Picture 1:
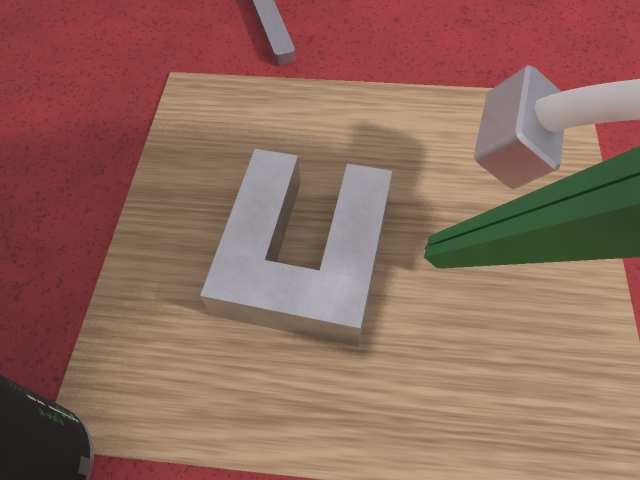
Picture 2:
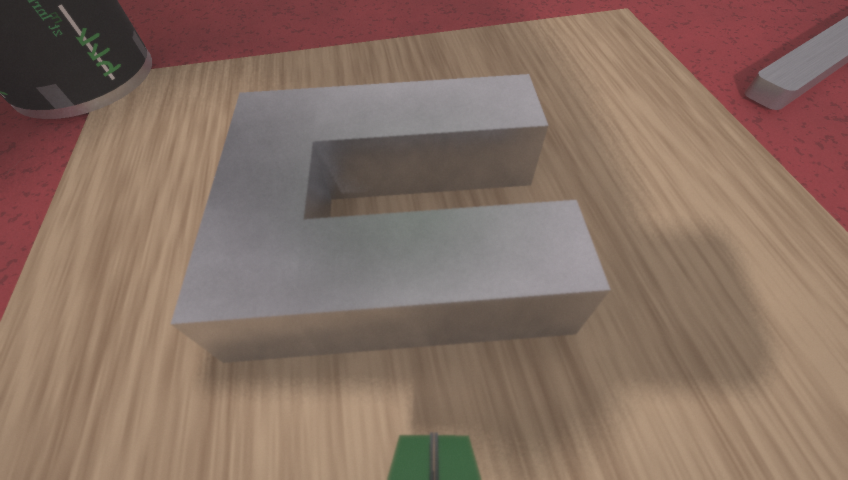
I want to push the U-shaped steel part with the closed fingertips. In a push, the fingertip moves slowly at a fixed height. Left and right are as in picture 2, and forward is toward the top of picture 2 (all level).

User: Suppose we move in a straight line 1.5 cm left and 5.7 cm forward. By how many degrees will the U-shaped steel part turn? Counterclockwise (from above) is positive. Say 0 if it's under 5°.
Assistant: 0

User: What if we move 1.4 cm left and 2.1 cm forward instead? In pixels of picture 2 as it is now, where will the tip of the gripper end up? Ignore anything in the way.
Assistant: (379, 363)
